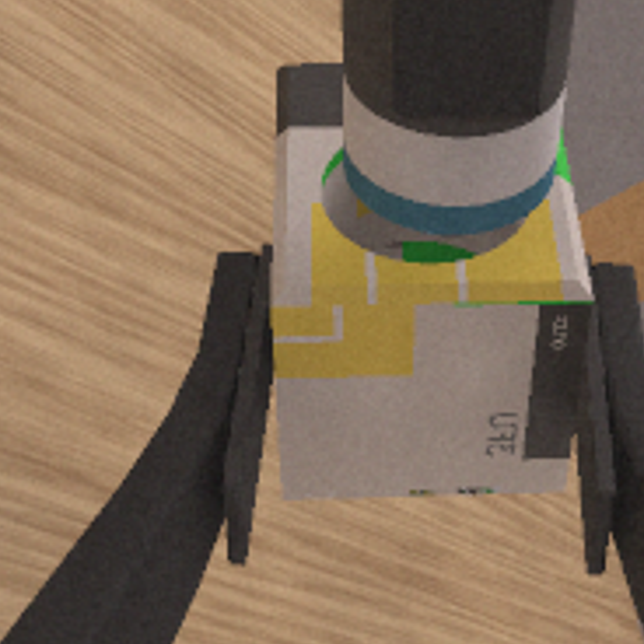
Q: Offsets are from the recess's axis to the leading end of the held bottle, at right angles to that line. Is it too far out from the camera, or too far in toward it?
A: Too far in toward the camera, 8.0 mm.
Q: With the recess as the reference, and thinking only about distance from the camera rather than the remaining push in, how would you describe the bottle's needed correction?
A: Further from the camera
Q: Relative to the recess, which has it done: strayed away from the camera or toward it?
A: toward
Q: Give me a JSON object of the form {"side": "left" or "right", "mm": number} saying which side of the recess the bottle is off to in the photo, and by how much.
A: {"side": "right", "mm": 2.2}
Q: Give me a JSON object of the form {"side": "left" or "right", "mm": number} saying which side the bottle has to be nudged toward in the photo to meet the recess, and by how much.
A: {"side": "left", "mm": 2.2}
